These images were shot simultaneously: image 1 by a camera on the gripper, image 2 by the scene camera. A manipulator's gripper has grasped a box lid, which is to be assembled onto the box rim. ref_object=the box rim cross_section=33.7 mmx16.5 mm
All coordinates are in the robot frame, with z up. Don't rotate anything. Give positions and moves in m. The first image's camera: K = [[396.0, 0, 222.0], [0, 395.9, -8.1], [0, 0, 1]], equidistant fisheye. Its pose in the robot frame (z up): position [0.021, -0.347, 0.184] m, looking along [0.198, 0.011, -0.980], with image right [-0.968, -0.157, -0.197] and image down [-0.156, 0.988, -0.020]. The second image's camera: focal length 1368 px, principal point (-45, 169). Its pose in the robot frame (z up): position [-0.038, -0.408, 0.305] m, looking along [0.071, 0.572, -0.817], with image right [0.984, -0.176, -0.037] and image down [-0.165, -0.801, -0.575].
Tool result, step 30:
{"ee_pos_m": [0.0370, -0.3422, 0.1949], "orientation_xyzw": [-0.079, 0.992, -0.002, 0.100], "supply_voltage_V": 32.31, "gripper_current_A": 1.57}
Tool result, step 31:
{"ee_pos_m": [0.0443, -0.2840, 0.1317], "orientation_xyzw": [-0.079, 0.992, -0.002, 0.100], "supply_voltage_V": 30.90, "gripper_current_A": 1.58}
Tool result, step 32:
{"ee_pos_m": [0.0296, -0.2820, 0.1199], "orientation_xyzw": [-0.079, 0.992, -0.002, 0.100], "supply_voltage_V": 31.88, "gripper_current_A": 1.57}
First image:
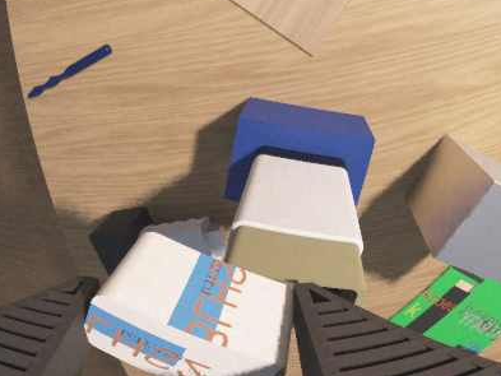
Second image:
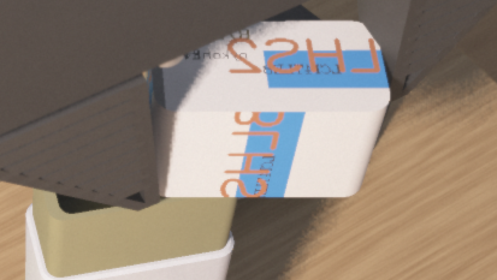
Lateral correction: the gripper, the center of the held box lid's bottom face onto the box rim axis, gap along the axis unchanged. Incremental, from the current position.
[-0.0187, 0.0028, 0.0000]
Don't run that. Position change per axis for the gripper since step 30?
[-0.0074, 0.0602, -0.0750]
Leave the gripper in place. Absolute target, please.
[0.0296, -0.2820, 0.1199]
